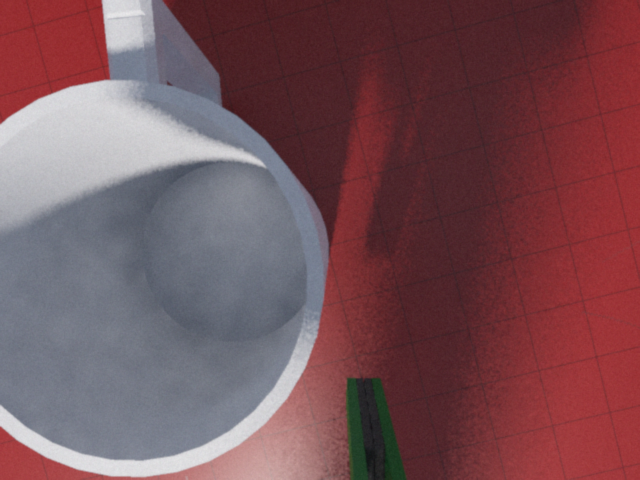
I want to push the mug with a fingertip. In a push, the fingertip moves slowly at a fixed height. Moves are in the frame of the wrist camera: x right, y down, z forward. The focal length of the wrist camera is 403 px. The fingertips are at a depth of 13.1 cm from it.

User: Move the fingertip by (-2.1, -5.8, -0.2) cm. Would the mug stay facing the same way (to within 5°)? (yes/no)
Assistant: no

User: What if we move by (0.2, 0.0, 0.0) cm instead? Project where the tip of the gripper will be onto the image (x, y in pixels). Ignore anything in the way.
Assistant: (370, 392)
